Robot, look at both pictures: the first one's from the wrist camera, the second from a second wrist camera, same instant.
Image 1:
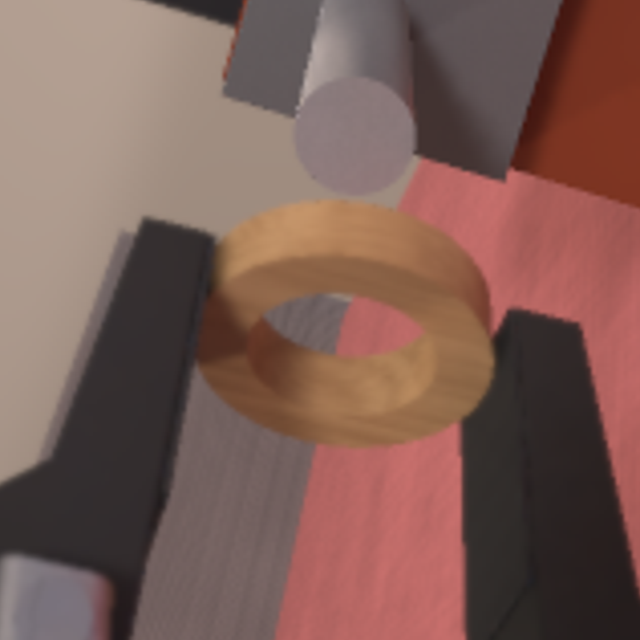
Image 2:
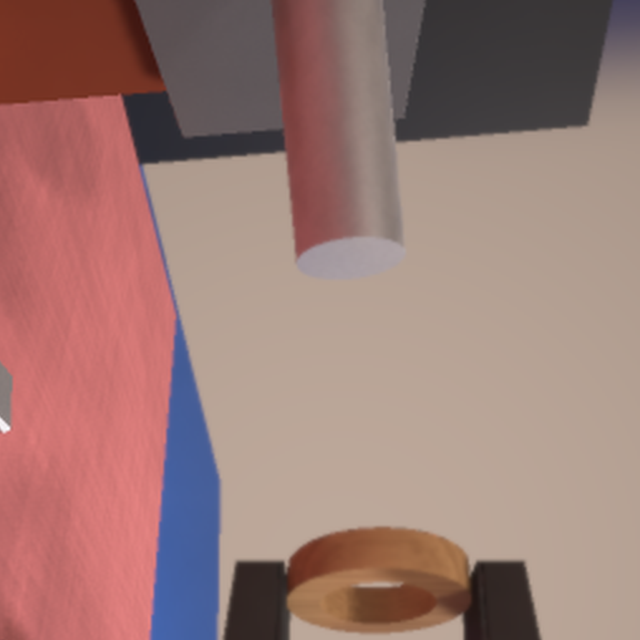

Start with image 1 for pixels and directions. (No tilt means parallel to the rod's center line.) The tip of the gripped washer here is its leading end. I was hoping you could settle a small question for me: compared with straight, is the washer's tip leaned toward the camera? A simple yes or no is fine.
Yes
